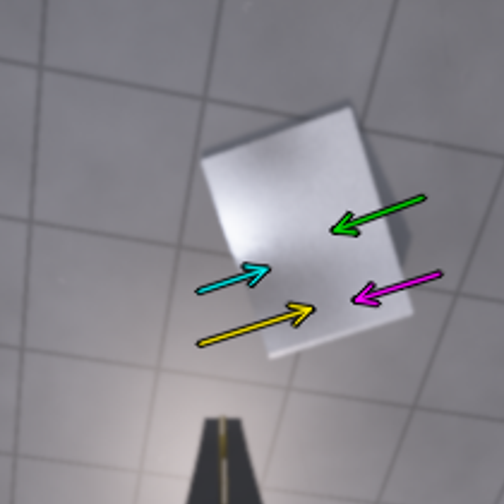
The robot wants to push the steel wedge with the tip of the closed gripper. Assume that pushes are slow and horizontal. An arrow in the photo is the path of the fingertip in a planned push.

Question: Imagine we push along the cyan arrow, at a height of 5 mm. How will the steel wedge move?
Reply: It slides along with almost no turn.
